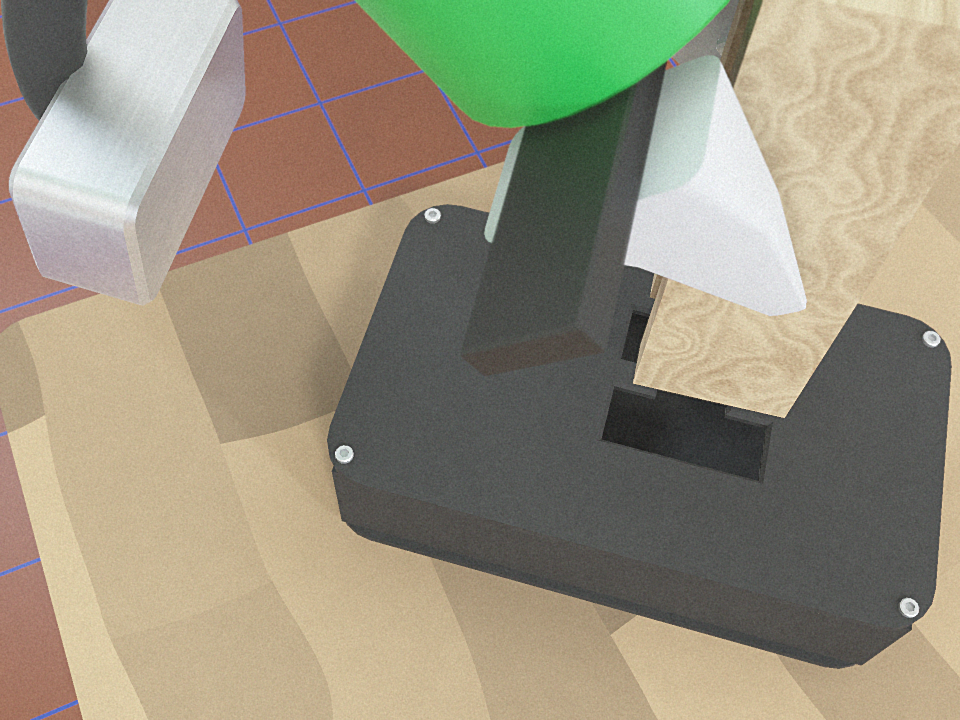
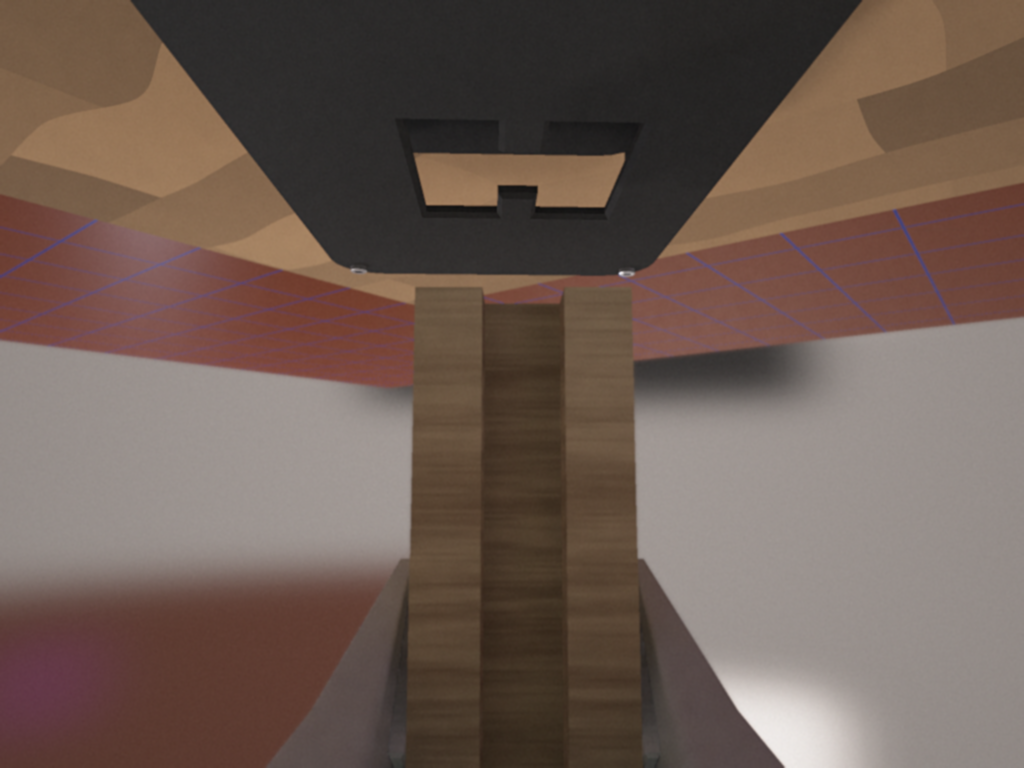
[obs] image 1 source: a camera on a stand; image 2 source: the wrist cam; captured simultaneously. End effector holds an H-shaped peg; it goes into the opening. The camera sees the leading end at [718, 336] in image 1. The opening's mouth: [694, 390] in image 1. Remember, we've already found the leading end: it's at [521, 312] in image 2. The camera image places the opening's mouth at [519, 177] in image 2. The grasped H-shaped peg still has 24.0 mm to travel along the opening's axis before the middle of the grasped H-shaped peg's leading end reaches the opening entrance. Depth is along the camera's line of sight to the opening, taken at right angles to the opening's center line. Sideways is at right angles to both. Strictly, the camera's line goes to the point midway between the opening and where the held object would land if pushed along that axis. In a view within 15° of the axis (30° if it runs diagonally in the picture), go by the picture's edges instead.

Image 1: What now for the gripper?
It's lined up and straight, so guide it straight in.

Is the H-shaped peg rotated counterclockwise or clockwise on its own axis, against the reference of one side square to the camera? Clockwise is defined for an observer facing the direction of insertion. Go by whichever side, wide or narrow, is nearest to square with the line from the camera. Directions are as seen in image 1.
counterclockwise
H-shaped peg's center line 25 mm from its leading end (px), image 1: [747, 271]
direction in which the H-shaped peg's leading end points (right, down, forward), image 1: [-0.04, 0.49, 0.87]
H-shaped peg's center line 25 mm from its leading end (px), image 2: [522, 460]
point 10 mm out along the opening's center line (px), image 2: [519, 233]
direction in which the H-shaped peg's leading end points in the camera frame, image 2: [0.00, -0.99, 0.13]
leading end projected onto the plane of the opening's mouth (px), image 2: [521, 178]
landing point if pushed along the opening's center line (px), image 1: [694, 388]
